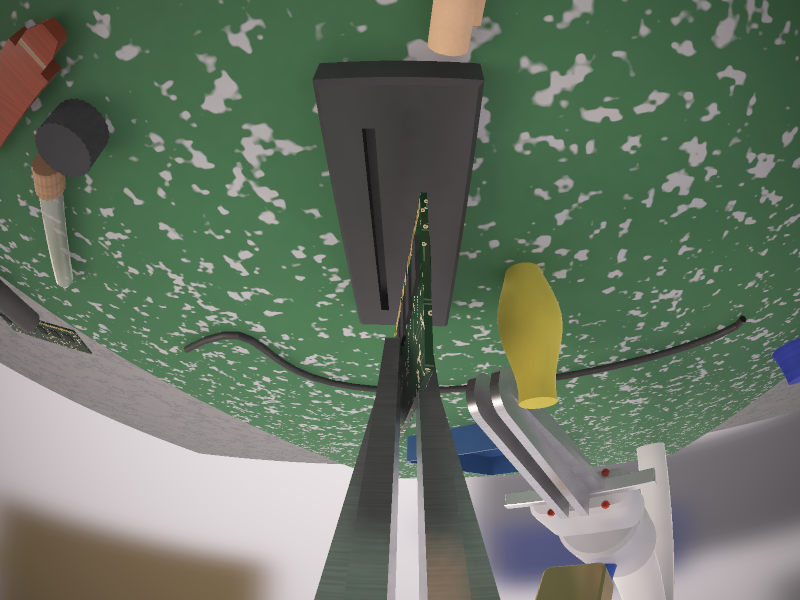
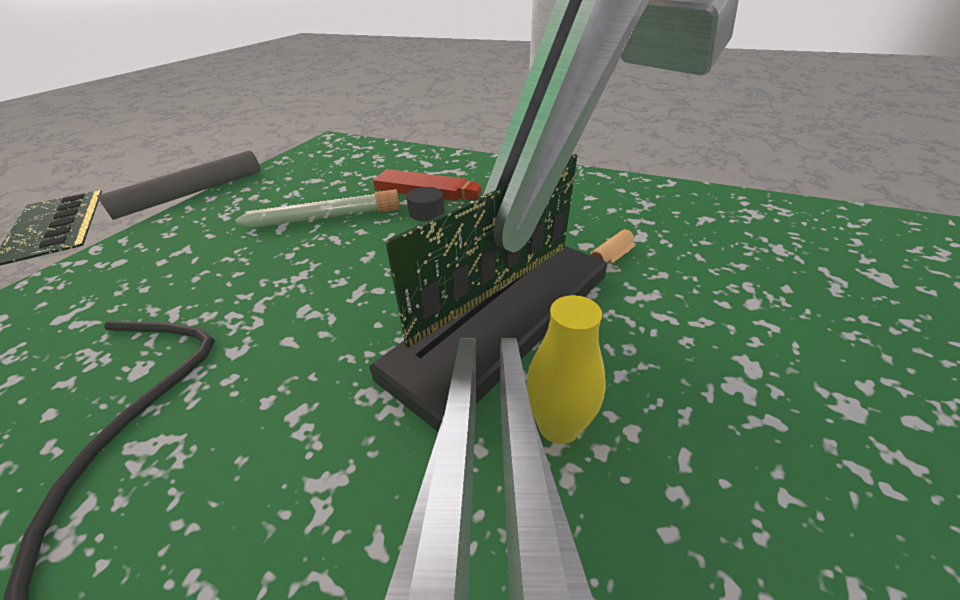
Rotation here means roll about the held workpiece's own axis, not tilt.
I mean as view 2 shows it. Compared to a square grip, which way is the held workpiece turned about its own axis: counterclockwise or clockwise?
Clockwise

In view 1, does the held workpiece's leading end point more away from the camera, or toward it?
Away

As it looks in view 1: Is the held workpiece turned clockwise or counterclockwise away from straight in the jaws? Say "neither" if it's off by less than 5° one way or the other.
Clockwise

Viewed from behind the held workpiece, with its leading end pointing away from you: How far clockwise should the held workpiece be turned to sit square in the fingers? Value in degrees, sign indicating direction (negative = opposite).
-6.3

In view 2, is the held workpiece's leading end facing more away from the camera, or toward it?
Away

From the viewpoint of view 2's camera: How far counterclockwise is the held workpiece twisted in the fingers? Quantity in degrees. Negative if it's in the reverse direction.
-6.3
